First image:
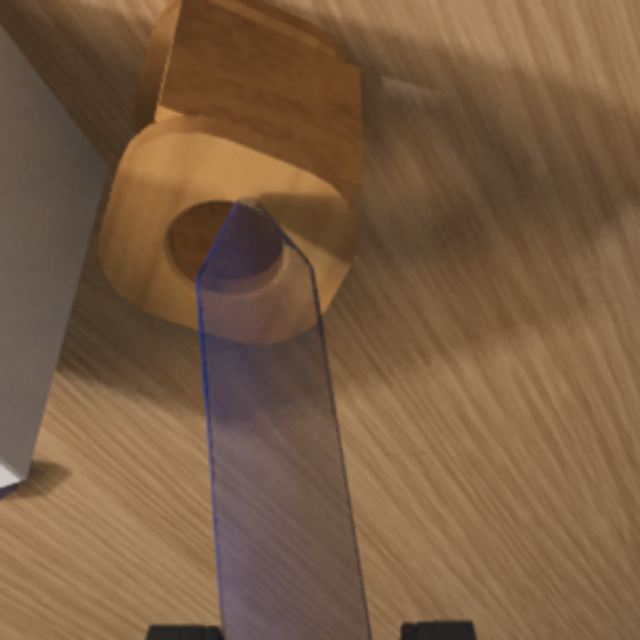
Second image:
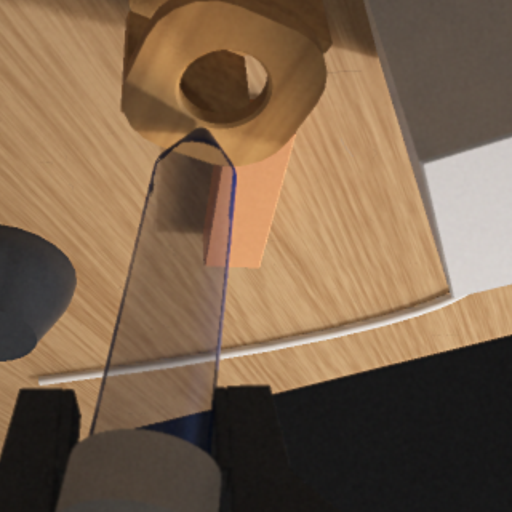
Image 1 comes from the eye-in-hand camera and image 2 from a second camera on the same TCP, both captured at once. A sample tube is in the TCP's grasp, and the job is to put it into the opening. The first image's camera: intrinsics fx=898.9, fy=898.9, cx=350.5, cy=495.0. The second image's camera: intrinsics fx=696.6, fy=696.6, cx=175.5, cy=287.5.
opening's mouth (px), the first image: (226, 252)
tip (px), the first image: (247, 207)
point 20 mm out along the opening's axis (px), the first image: (218, 326)
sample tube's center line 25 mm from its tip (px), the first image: (260, 318)
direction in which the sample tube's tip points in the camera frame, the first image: [-0.14, -0.87, 0.48]
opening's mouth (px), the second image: (223, 91)
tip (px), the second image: (201, 135)
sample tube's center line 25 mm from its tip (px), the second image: (191, 197)
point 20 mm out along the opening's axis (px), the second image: (228, 148)
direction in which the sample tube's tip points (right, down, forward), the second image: [0.12, -0.71, 0.70]
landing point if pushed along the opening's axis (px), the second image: (201, 129)
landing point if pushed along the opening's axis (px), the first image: (248, 199)
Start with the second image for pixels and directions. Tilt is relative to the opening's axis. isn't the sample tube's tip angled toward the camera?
no
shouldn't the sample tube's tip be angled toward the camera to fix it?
yes
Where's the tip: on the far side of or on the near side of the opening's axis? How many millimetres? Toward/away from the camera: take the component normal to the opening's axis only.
far side, 11.1 mm
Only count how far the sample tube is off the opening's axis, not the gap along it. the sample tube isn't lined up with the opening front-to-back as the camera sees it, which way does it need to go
forward, toward the camera
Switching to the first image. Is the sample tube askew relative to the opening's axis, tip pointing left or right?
left
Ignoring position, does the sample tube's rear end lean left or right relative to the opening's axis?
right
